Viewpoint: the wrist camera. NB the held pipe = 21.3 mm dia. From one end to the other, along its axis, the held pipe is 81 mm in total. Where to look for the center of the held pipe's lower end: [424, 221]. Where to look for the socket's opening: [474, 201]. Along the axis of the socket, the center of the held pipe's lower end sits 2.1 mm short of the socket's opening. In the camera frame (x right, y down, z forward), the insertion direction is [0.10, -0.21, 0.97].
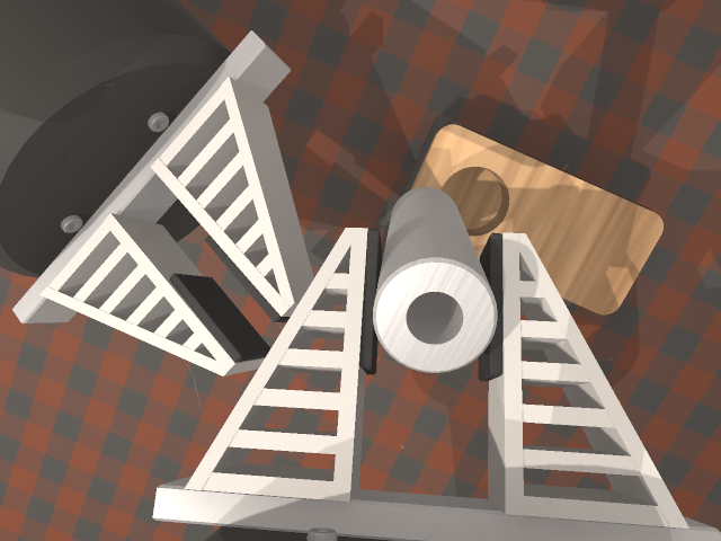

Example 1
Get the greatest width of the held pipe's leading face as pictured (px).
69 px

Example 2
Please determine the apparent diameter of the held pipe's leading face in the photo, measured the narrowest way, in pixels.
67 px

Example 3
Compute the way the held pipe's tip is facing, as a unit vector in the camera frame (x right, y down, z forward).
[0.09, -0.29, 0.95]

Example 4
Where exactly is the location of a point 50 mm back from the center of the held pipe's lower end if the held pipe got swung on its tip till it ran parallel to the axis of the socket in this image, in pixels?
[428, 249]

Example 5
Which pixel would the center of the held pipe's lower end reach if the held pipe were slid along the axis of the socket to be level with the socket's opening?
[424, 220]

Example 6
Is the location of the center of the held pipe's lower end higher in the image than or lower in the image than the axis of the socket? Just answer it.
lower

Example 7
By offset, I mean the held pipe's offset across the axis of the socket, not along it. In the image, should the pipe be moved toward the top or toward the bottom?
Top

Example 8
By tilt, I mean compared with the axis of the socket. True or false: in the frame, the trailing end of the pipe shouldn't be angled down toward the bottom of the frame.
True

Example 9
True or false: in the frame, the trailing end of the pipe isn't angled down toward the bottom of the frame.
False
